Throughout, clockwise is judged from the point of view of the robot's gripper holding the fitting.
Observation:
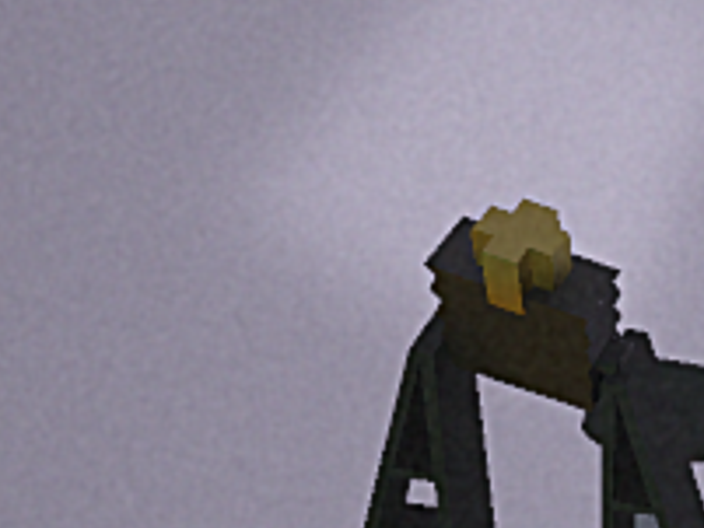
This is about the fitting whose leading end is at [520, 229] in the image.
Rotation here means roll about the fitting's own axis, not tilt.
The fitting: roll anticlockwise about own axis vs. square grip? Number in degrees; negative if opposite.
10.1
